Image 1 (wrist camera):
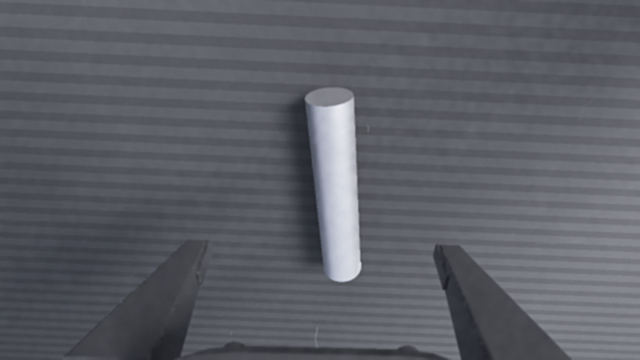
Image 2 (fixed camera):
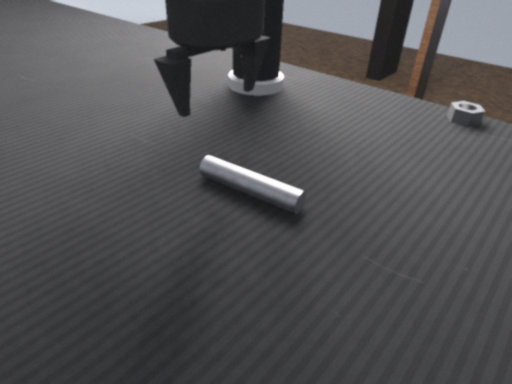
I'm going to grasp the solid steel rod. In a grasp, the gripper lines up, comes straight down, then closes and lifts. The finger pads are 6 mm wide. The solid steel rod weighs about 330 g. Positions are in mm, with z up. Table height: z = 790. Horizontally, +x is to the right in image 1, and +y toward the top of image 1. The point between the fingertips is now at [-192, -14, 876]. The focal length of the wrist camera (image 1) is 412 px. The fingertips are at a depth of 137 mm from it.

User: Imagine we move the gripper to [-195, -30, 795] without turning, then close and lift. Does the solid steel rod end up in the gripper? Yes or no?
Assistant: Yes

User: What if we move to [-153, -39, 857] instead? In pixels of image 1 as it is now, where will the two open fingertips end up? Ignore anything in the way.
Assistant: [328, 258] and [511, 262]

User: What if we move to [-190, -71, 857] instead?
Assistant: [244, 307] and [408, 311]

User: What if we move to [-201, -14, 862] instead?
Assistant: [196, 217] and [399, 221]

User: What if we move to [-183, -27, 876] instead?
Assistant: [243, 272] and [454, 276]

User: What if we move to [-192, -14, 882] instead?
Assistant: [208, 257] and [437, 261]

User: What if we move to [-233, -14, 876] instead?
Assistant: [90, 243] and [310, 248]

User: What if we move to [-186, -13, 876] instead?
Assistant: [229, 241] and [453, 246]

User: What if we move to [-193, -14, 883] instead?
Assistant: [202, 259] and [433, 264]
